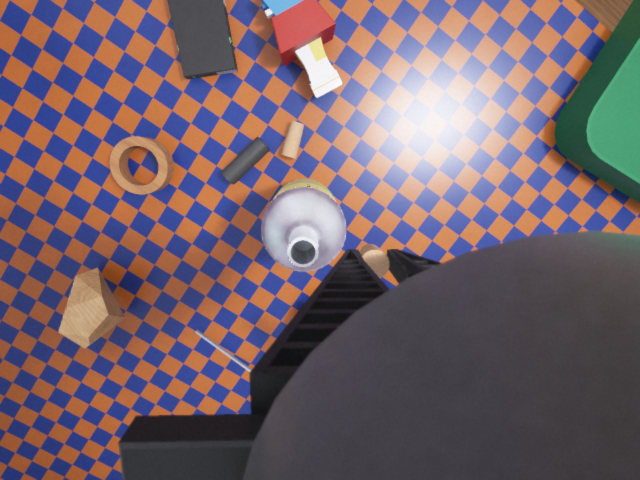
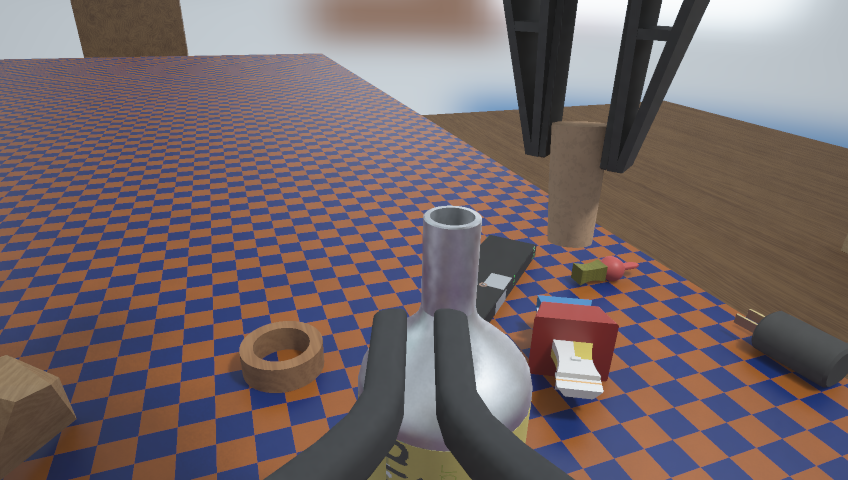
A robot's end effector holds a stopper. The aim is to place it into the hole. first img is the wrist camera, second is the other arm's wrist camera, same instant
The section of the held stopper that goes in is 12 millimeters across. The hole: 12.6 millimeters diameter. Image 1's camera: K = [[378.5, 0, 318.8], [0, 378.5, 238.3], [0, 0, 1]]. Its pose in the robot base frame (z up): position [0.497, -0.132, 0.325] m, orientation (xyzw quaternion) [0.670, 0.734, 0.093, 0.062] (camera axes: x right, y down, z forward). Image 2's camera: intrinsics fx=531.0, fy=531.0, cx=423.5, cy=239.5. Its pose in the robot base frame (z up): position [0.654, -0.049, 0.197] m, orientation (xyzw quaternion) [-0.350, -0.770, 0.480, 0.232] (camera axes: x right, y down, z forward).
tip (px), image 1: (369,254)
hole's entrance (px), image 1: (303,252)
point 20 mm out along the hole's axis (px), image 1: (302,263)
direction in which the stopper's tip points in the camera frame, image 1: [0.06, -0.12, 0.99]
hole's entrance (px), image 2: (452,216)
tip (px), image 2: (569,240)
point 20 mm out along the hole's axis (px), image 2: (456,145)
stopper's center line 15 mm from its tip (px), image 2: (575,179)
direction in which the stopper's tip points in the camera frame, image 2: [-0.01, 0.95, 0.31]
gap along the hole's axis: 2 mm
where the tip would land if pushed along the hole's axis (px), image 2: (568,249)
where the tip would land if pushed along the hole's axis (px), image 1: (369,252)
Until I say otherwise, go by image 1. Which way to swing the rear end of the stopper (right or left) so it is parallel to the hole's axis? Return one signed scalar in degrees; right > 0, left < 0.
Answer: 3
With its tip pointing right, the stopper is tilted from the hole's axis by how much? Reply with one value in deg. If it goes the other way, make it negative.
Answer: 3
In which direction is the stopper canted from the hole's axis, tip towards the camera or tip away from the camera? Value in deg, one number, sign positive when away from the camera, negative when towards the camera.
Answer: 7
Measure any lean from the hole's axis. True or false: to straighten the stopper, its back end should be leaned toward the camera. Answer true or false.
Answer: false
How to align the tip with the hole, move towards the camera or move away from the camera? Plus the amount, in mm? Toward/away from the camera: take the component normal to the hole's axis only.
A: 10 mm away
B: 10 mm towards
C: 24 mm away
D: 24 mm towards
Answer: B
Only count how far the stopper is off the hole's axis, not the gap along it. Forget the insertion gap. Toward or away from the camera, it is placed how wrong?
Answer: Too far away from the camera
